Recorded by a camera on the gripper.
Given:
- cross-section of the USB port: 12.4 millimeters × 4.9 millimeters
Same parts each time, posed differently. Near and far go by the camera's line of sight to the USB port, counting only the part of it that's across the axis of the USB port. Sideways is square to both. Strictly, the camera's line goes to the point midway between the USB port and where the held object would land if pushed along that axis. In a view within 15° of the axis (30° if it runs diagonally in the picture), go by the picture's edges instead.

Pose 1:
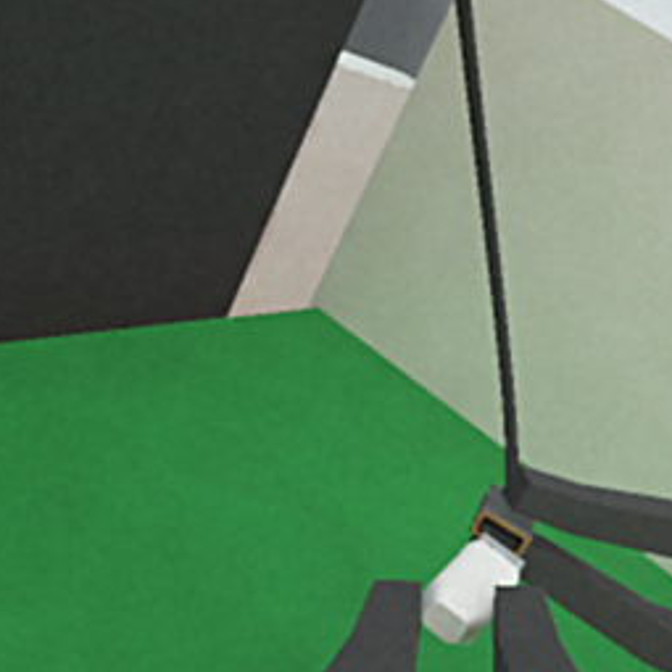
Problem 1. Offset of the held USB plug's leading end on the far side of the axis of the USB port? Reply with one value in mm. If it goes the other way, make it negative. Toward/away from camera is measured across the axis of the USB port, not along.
-0.9

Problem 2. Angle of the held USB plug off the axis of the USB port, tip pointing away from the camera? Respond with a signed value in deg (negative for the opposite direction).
2.6

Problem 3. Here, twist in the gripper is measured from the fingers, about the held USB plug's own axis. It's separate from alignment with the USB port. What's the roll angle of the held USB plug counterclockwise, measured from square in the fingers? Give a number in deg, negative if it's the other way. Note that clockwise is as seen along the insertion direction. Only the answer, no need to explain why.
-31.4

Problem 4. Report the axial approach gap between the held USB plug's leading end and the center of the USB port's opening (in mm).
15.1 mm

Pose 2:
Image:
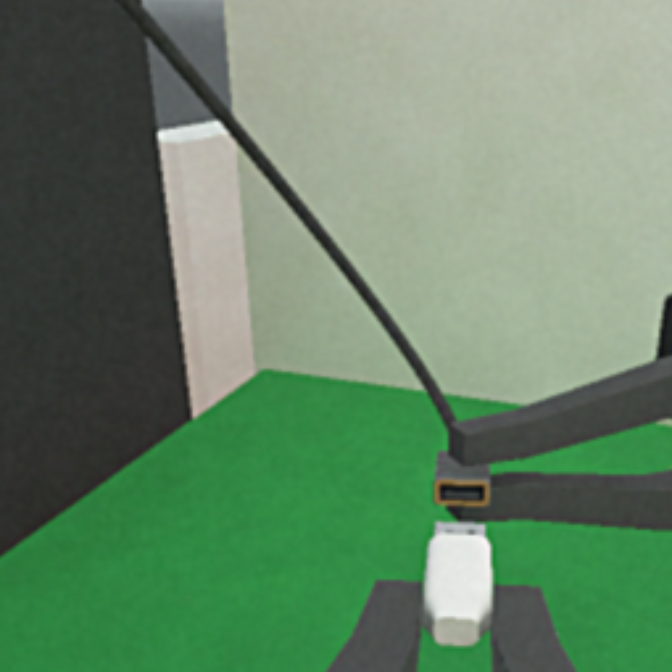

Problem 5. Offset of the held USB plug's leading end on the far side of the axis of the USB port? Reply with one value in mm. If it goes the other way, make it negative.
0.0

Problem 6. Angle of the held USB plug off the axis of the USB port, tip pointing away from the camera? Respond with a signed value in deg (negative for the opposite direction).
0.0

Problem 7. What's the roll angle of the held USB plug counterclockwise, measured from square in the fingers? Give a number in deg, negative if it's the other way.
0.0

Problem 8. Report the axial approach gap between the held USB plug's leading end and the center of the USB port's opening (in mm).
24.4 mm

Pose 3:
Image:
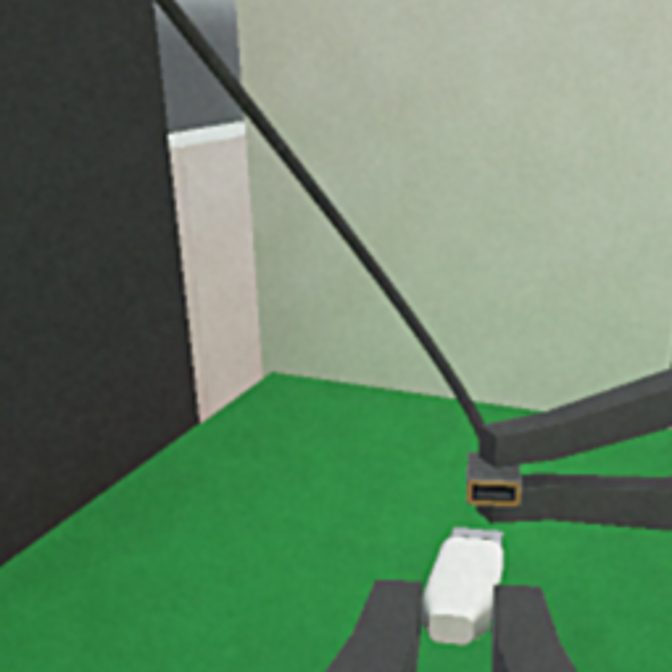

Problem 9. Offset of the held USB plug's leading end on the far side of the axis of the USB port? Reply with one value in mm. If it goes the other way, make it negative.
-0.5

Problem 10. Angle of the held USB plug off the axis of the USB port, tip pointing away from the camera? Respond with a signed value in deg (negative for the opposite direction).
2.7

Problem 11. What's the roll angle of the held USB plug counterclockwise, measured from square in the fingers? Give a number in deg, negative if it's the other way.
-0.1

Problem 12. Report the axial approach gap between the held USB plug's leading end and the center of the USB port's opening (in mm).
29.9 mm

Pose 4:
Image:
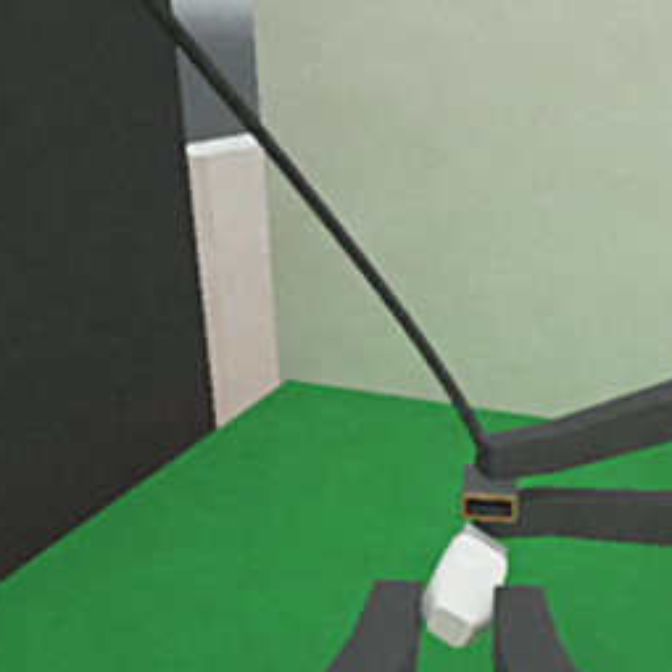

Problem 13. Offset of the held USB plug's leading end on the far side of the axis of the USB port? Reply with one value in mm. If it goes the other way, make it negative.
1.8

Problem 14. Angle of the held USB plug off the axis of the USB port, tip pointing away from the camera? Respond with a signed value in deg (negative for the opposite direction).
3.6

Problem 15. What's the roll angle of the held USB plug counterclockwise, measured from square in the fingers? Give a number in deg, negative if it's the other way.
-29.6

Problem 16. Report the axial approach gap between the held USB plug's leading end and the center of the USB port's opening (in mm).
17.9 mm

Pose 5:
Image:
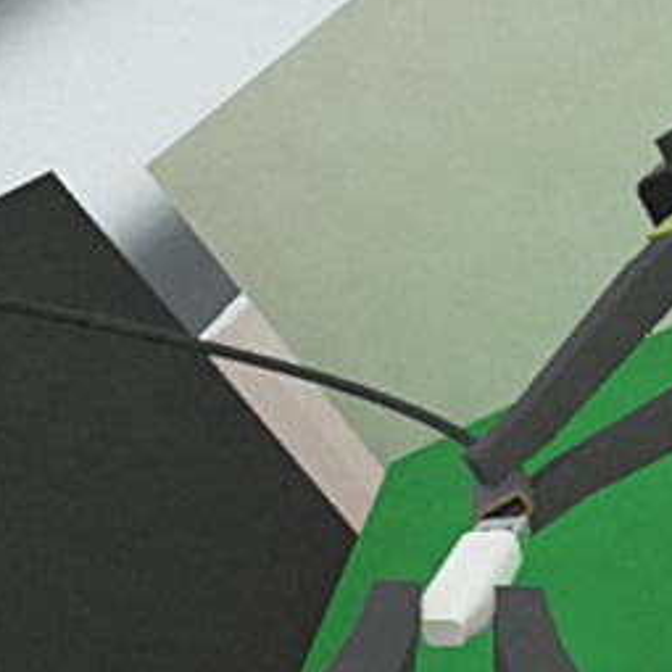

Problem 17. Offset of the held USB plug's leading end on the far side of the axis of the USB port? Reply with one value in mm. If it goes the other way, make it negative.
-2.5

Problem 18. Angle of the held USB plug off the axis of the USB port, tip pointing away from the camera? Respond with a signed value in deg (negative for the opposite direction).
-2.0

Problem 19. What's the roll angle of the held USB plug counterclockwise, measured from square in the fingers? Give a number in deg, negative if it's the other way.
16.3

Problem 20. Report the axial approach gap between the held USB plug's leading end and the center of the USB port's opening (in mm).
13.1 mm

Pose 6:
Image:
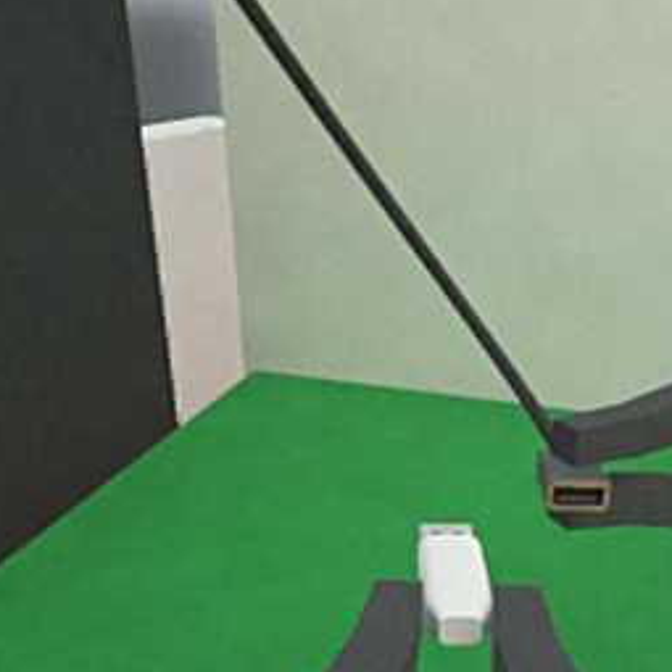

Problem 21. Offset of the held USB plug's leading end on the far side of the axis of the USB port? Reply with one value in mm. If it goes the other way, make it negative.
2.2

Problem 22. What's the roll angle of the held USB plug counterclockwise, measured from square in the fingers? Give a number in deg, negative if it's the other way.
0.0

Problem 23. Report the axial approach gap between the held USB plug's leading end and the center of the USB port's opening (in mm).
0.5 mm

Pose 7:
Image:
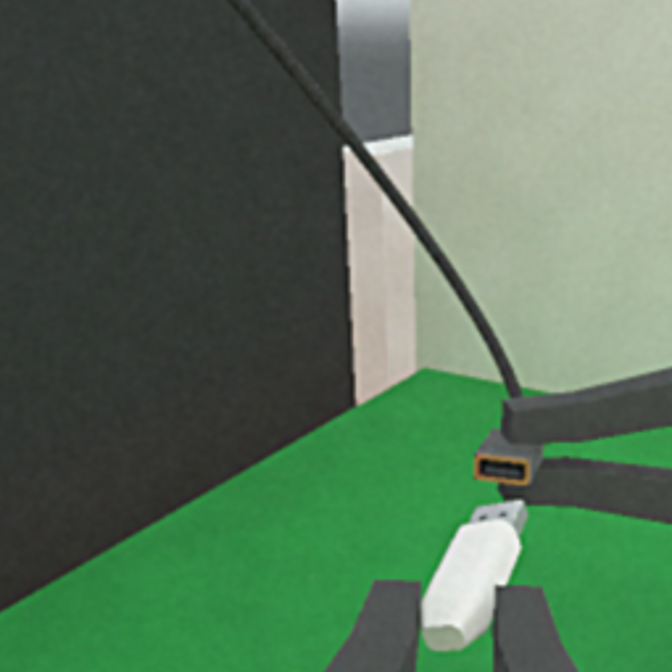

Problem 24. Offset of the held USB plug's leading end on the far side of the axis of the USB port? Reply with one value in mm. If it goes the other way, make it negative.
0.5

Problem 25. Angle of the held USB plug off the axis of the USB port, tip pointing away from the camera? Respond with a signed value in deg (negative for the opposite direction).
-11.5

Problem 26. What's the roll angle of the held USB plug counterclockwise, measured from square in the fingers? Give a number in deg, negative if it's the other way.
23.4

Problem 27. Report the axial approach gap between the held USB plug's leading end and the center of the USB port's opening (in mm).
21.1 mm

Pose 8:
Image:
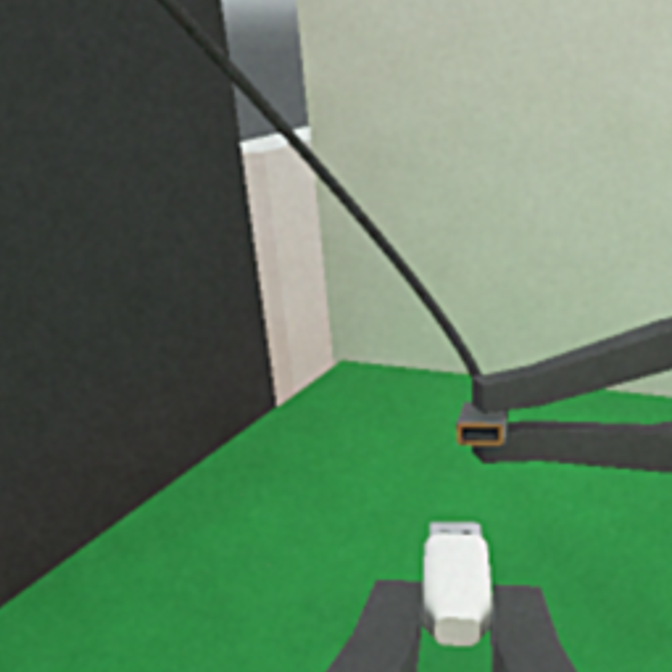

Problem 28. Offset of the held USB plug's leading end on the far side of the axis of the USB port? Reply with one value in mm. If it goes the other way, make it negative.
1.7

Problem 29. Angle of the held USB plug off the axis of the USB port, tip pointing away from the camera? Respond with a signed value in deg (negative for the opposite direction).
2.0

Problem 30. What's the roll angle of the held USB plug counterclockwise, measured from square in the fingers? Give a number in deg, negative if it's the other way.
0.0

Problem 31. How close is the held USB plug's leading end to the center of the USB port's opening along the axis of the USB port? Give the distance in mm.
Can't tell exactly from this far: about 55 to 83 mm. A closer look would settle it.
